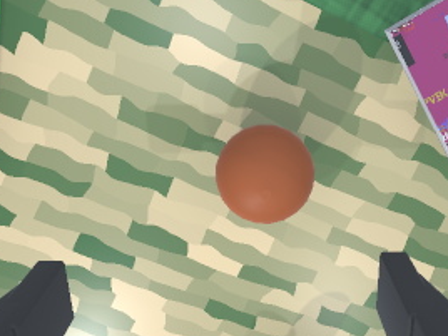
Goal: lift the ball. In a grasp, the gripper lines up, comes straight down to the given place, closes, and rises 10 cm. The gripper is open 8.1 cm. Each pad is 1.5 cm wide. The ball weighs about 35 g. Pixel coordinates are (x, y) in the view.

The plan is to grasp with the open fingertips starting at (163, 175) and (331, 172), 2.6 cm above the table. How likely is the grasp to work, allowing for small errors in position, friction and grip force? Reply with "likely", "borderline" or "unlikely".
likely
